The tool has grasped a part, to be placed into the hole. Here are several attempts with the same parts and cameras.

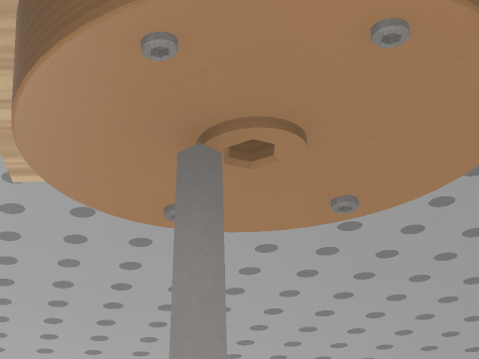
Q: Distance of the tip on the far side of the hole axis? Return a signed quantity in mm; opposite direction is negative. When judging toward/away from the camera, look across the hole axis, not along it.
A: -2.9
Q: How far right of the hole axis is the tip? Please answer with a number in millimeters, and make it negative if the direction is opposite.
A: -7.0
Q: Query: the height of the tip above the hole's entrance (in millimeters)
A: 2.0 mm

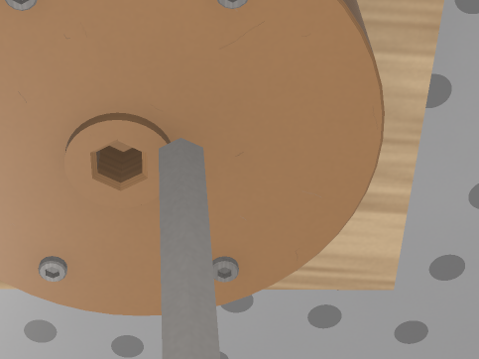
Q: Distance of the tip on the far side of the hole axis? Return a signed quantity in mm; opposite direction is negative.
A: -4.0
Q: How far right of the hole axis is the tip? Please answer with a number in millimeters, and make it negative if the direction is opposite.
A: 8.2
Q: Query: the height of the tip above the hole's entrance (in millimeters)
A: 2.7 mm

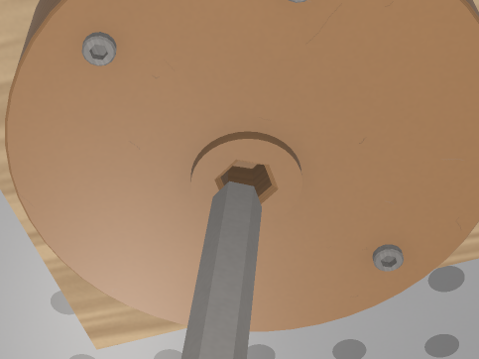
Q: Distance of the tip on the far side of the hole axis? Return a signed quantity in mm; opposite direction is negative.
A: 1.4
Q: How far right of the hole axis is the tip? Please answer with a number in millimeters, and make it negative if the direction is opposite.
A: -1.3
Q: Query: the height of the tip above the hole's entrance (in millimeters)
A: 1.8 mm

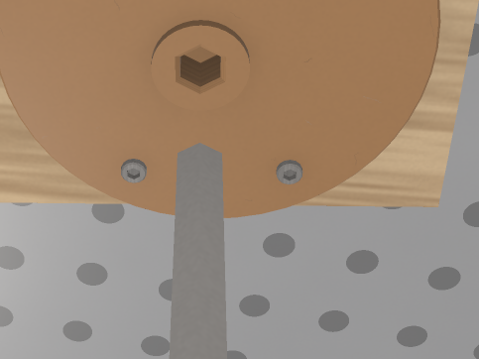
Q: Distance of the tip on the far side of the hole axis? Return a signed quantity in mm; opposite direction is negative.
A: 0.0
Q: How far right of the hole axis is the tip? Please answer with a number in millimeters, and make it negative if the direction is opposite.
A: 0.0
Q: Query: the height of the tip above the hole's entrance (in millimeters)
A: 23.9 mm

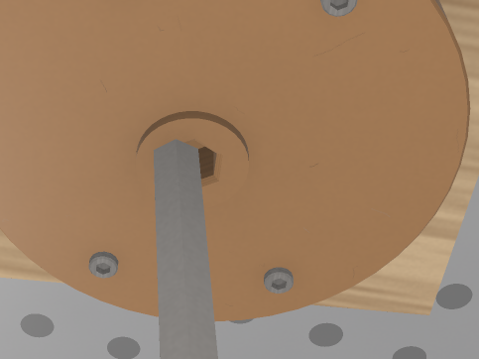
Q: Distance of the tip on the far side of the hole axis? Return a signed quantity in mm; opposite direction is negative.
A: -1.4
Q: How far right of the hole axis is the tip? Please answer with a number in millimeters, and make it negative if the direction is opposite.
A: -2.2
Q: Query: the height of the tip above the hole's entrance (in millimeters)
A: 0.3 mm

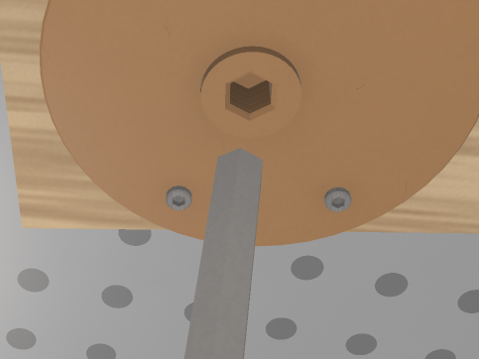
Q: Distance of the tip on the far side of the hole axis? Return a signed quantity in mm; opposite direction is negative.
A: -1.4
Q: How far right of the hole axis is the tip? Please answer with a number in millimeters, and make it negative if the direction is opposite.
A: -2.2
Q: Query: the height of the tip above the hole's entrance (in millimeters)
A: 19.9 mm

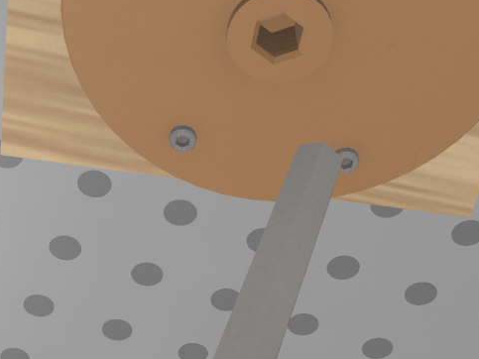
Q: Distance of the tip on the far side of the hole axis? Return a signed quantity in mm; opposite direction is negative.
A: 7.0
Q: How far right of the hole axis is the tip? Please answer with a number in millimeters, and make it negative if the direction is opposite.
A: 2.8
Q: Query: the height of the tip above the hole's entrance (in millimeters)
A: 20.8 mm

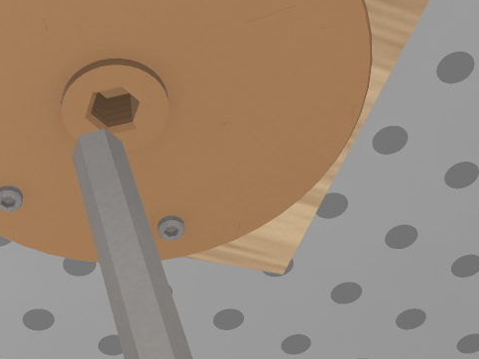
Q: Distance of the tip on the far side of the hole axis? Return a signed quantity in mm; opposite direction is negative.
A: -2.0
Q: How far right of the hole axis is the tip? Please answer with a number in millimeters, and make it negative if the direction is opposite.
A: -2.9
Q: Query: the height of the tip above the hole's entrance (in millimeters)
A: 10.8 mm
